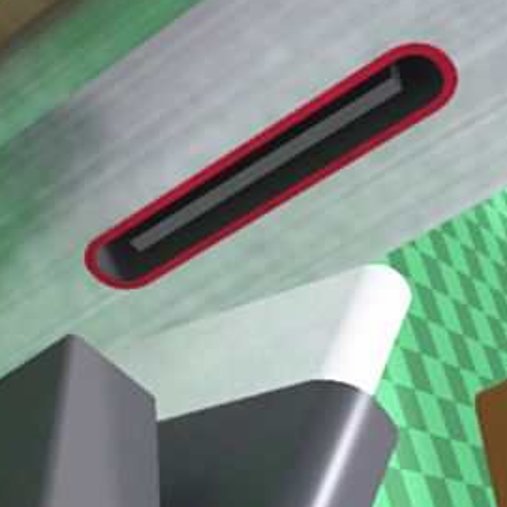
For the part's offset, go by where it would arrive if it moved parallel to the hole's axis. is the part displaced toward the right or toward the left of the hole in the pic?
toward the left

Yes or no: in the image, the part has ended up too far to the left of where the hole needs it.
Yes

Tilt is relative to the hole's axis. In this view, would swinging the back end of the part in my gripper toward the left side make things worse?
Yes

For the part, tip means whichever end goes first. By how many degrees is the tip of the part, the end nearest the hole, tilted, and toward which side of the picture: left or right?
20.3° to the right

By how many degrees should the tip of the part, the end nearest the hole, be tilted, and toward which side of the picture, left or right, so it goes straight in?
20.3° to the left

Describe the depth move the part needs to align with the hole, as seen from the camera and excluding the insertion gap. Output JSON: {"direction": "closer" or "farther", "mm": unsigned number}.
{"direction": "closer", "mm": 4}

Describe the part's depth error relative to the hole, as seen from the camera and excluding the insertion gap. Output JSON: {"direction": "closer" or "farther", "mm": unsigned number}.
{"direction": "farther", "mm": 4}
